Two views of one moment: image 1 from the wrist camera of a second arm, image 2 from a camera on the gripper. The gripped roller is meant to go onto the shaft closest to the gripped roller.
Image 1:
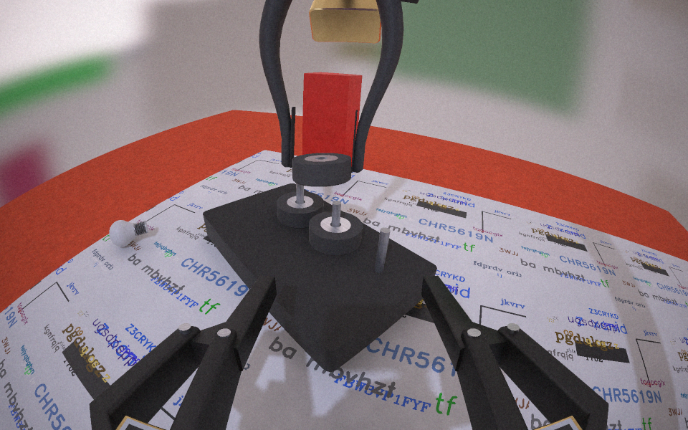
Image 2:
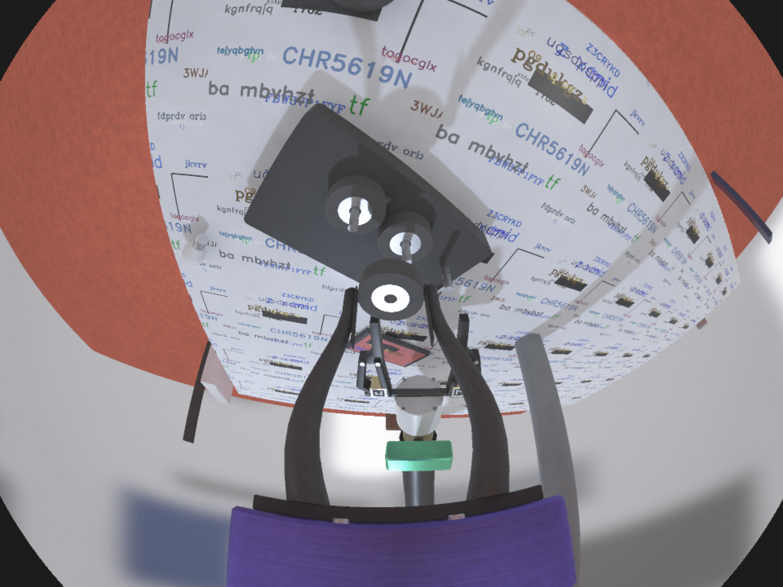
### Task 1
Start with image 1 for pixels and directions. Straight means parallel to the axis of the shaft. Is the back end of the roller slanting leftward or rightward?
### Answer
It slants leftward.
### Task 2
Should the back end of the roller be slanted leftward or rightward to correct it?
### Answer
It should be slanted rightward.
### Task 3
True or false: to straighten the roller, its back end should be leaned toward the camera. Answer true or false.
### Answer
true
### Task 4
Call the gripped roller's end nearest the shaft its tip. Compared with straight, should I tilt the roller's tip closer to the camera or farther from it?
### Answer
Farther from the camera.
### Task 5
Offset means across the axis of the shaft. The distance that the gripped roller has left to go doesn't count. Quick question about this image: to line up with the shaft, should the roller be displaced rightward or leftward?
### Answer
It should be displaced rightward.
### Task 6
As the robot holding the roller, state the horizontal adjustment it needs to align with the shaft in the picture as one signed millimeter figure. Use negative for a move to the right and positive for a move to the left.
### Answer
-10.2 mm
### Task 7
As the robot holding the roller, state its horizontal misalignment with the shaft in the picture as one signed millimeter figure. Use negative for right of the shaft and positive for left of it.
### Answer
+10.2 mm
